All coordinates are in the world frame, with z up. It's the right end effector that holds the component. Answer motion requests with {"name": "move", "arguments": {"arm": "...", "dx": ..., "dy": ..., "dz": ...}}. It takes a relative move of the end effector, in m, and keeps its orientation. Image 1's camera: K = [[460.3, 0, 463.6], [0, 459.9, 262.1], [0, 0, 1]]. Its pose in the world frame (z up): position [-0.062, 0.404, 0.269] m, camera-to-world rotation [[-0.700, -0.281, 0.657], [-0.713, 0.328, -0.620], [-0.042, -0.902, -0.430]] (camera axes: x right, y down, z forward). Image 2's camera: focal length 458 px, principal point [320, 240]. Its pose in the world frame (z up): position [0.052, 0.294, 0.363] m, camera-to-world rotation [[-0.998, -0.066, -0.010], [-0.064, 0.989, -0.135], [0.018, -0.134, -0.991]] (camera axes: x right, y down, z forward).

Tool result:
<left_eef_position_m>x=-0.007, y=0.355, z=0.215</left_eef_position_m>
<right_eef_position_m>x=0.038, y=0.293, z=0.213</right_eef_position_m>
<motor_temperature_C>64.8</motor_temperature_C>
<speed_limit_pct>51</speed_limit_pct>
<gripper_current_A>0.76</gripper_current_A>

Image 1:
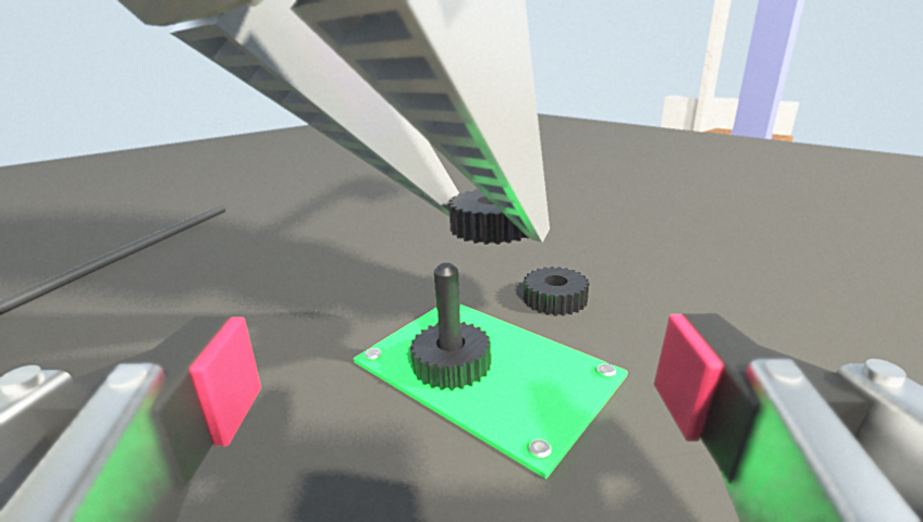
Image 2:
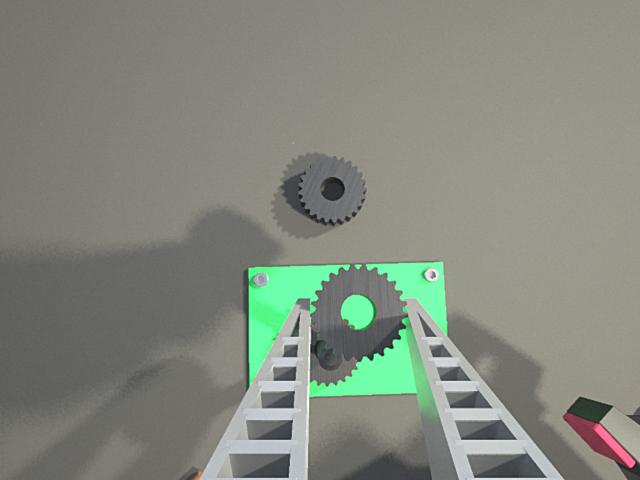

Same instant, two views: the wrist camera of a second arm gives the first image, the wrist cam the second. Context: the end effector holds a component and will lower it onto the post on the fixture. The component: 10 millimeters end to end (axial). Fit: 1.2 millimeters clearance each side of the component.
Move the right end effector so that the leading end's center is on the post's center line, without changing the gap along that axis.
{"name": "move", "arguments": {"arm": "right", "dx": 0.007, "dy": 0.017, "dz": 0.000}}
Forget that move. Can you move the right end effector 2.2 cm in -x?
{"name": "move", "arguments": {"arm": "right", "dx": -0.022, "dy": 0.000, "dz": 0.000}}
